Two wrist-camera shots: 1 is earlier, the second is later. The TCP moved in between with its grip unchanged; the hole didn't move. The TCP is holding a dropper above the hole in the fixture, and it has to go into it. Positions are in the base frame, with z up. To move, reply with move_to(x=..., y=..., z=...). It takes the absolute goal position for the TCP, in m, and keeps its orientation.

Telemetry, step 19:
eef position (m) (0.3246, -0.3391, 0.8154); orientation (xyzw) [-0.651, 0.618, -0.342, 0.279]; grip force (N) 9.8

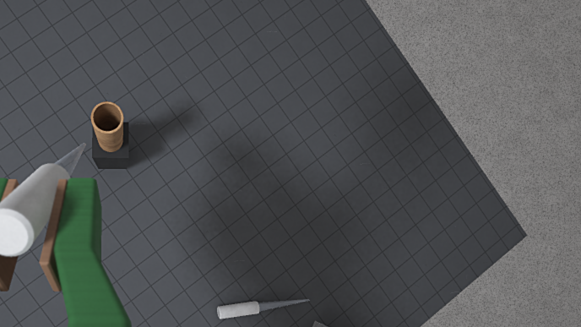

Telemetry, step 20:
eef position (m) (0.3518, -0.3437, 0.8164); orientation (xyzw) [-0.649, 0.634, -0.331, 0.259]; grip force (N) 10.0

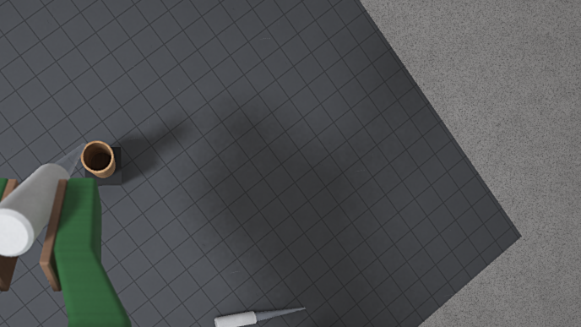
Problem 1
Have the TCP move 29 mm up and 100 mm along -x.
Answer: move_to(x=0.2518, y=-0.3437, z=0.8454)
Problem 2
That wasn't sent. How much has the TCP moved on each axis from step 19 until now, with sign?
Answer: (0.0272, -0.0046, 0.0010)
